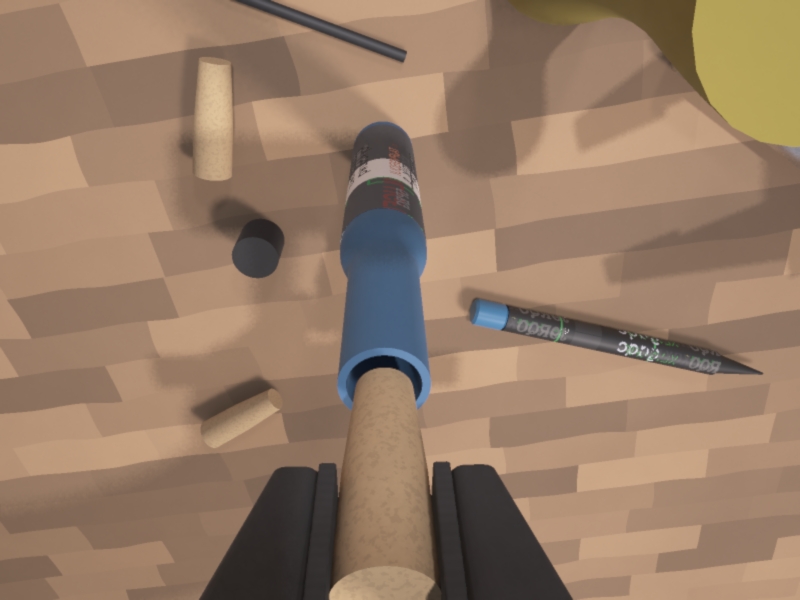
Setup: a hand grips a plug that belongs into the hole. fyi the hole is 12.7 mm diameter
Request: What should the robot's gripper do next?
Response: It's lined up and straight, so slide it straight in.
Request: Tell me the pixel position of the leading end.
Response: (384, 390)
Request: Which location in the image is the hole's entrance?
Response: (384, 385)
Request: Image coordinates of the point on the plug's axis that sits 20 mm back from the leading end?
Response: (384, 486)
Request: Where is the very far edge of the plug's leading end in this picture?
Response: (384, 412)
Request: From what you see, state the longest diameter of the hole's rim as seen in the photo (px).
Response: 76
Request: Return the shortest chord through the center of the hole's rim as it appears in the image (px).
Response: 59
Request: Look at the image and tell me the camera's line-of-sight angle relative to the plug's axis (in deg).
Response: 40.2
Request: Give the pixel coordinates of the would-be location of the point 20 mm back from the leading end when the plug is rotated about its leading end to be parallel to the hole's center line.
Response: (384, 486)
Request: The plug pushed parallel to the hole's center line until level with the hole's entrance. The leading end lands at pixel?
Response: (384, 386)
